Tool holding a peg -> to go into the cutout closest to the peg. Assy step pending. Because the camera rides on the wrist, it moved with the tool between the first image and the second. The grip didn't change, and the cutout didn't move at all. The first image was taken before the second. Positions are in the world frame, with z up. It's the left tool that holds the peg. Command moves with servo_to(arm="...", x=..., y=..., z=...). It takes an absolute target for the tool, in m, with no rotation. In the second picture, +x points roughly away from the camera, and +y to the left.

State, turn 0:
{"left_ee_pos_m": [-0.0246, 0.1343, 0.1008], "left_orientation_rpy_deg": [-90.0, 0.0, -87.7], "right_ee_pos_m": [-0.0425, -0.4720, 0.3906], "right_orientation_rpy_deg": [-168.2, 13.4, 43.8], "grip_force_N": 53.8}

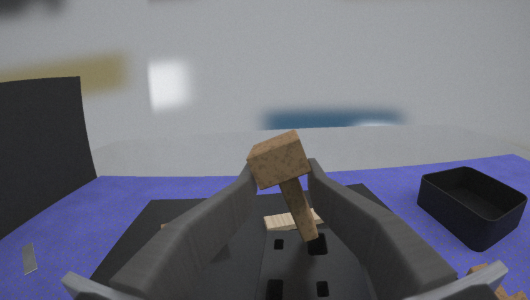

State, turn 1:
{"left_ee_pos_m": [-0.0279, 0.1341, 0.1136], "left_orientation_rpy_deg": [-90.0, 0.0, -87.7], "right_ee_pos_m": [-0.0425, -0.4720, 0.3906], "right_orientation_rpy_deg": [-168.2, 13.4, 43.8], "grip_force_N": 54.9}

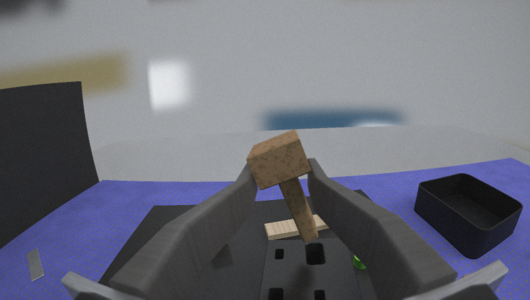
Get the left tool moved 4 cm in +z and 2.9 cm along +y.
servo_to(arm="left", x=-0.0279, y=0.1631, z=0.1536)
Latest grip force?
54.9 N
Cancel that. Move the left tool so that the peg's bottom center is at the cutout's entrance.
servo_to(arm="left", x=-0.0268, y=0.1286, z=0.0904)
